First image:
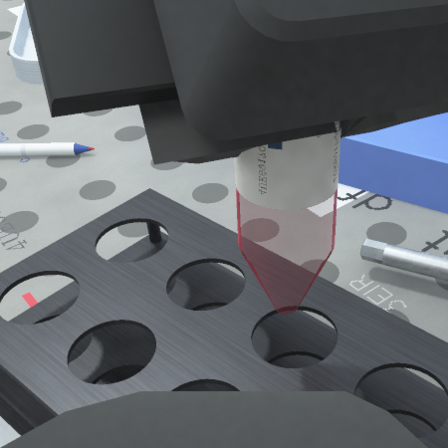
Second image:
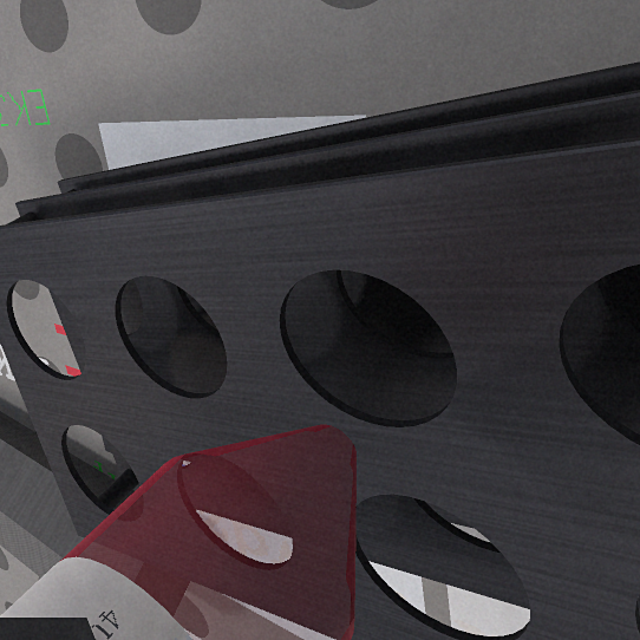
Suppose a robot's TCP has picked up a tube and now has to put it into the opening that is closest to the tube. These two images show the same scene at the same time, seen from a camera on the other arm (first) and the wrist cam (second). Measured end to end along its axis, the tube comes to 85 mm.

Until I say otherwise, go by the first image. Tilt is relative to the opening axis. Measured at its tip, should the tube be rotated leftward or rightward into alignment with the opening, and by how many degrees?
Rightward, 3°
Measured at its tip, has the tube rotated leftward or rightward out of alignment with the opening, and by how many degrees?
Leftward, 3°
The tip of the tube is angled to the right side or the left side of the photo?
It is angled to the left side.
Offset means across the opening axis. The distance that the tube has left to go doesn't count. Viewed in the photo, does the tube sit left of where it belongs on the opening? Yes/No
Yes
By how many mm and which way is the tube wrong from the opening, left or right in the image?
2 mm left
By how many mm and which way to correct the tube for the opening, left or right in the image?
2 mm right
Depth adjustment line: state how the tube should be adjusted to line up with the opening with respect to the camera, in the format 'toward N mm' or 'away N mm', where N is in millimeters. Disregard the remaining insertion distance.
away 5 mm
